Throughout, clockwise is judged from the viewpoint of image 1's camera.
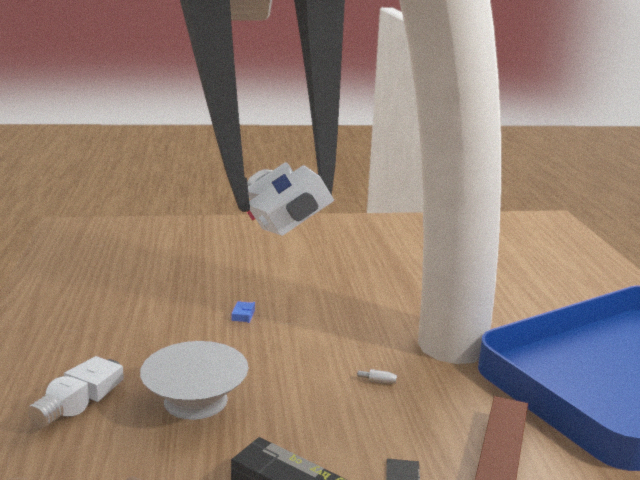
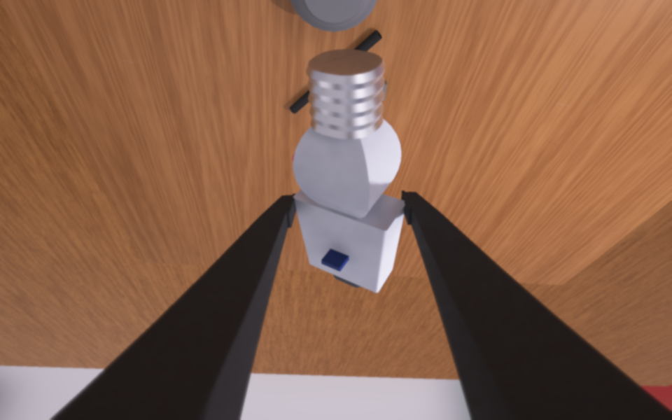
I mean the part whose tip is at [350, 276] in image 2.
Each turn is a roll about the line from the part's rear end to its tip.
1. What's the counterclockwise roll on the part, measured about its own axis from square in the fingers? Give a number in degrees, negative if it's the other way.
30.1
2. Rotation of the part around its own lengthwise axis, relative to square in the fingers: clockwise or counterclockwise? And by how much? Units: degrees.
counterclockwise, 30.1 degrees
